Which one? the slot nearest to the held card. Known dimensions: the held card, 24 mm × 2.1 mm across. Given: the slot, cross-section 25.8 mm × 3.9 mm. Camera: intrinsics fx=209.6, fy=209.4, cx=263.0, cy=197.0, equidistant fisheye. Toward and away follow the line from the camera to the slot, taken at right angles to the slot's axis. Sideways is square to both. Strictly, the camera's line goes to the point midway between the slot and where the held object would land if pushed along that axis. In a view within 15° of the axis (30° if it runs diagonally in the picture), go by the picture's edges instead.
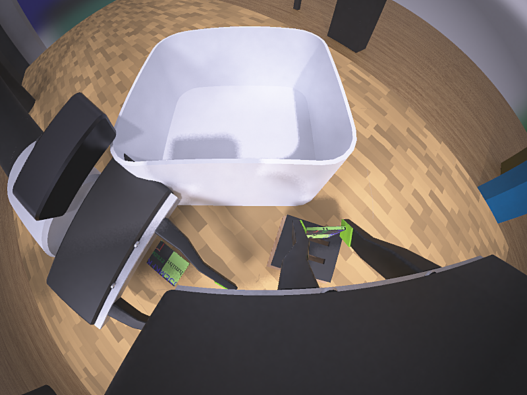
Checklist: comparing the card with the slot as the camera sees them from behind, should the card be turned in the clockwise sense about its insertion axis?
Yes
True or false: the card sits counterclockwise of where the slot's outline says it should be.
True.
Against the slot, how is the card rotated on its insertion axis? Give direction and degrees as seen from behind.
Anticlockwise 19°
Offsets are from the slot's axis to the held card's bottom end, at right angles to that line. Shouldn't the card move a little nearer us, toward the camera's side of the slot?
No
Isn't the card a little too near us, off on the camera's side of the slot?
Yes
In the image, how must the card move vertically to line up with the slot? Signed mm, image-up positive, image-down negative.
-1.9 mm
